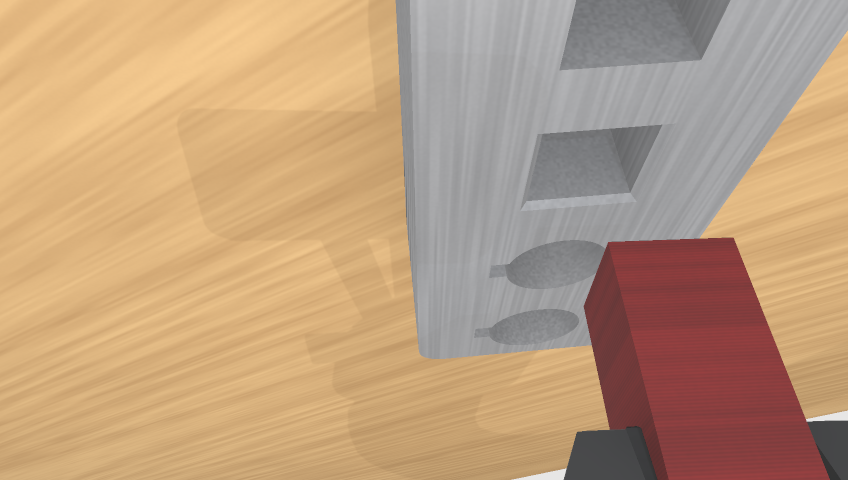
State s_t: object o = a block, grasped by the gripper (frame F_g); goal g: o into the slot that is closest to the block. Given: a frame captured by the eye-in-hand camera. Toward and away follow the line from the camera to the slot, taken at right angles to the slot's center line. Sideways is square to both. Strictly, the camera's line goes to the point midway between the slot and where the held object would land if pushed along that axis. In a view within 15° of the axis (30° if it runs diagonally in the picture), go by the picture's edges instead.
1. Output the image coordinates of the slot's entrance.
(591, 171)

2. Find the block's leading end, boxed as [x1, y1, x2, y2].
[583, 236, 733, 305]

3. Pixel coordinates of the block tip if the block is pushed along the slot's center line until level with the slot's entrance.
(618, 161)

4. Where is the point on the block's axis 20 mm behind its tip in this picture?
(684, 381)

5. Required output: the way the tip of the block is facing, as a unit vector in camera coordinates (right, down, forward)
[-0.04, -0.81, 0.59]

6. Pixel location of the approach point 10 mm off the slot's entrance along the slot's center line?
(603, 214)

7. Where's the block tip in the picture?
(652, 273)

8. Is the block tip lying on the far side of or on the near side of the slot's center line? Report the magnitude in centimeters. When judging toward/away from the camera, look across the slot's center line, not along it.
0.1 cm to the near side

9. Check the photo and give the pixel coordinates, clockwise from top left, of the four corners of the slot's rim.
(544, 138), (665, 129), (631, 198), (527, 206)

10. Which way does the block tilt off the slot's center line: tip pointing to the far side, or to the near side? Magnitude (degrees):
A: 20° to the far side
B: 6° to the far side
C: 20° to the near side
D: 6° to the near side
B

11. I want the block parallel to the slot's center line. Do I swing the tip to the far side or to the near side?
Near side

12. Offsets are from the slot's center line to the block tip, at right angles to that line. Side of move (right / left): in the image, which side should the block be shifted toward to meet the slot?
Left

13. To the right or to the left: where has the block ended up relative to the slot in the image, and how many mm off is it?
To the right, 5 mm

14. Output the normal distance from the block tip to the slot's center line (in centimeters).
0.5
